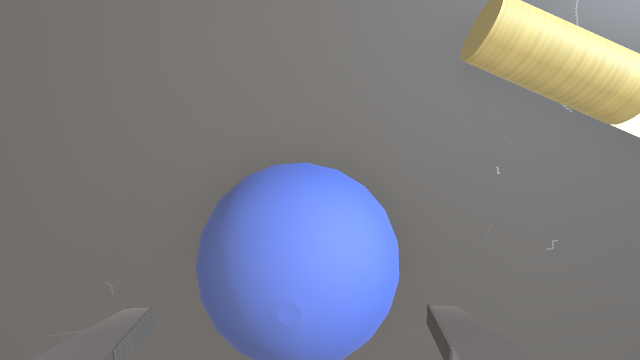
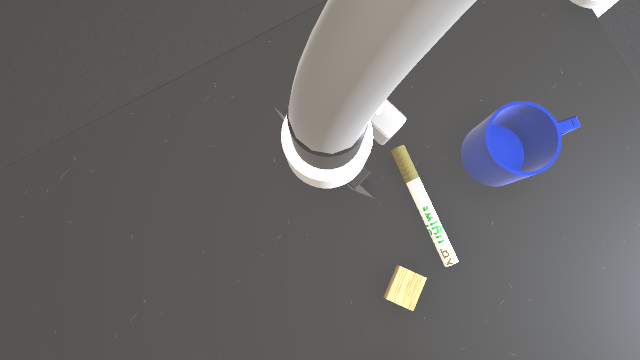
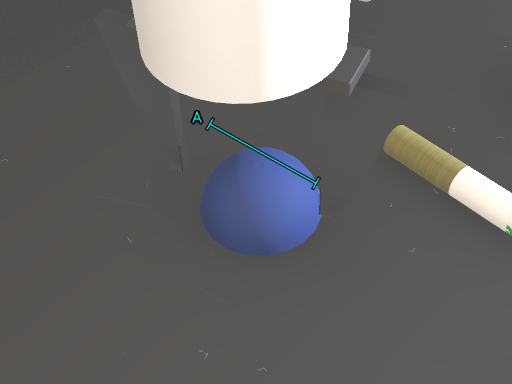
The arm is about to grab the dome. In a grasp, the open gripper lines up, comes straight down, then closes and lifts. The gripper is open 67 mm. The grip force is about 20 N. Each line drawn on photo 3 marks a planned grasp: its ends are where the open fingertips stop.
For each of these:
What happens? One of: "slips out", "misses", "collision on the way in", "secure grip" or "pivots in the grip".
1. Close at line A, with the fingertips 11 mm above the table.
collision on the way in
